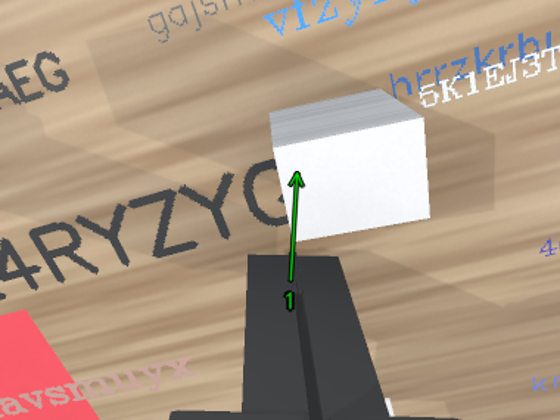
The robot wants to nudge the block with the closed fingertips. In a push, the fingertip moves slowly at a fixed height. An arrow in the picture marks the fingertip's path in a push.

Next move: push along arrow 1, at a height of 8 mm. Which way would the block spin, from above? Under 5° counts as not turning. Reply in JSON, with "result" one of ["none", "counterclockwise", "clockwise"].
{"result": "clockwise"}
